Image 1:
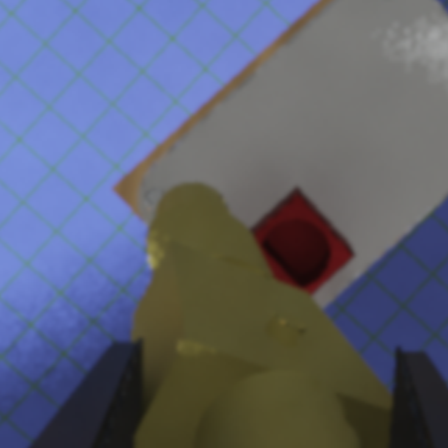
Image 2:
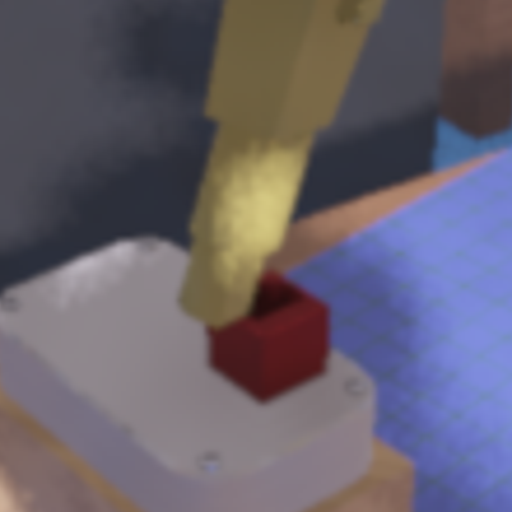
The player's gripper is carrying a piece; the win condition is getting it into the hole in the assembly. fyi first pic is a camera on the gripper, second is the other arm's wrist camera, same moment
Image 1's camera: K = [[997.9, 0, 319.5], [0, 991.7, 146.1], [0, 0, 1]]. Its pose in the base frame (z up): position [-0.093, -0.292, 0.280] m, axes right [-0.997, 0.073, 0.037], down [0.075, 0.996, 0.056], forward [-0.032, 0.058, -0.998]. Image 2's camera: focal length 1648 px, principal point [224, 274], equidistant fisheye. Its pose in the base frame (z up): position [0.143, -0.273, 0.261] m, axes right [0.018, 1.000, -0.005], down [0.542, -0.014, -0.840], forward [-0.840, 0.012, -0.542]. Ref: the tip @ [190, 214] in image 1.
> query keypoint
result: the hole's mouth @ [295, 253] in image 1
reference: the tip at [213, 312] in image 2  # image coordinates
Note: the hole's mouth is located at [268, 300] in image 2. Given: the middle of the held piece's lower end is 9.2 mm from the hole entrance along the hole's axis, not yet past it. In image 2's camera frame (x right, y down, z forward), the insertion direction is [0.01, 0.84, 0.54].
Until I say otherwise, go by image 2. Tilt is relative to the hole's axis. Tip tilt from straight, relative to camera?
12° toward the camera.

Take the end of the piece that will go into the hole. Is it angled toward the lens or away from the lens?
Toward the lens

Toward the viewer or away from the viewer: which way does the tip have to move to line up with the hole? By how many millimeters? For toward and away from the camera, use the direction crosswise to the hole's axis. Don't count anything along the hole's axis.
Away, 17.3 mm

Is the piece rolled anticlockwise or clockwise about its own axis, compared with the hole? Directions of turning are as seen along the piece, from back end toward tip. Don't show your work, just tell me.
Anticlockwise

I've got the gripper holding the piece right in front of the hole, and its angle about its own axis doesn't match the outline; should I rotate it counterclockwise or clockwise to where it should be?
Rotate it 21° clockwise.

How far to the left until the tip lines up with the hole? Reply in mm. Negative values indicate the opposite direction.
-9.1

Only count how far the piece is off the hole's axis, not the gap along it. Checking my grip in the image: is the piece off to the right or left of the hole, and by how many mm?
Left, 9.1 mm

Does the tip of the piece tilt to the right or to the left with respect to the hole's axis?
Left

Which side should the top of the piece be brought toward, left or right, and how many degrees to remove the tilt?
Left, 15°
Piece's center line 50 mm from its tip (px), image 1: [244, 364]
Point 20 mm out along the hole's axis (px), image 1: [297, 274]
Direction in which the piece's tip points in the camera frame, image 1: [-0.25, -0.31, 0.92]
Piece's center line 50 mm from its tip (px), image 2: [299, 17]
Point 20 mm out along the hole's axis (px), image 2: [269, 200]
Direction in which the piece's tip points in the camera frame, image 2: [-0.26, 0.90, 0.34]
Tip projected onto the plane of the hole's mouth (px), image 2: [214, 359]
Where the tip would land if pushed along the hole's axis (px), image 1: [195, 208]
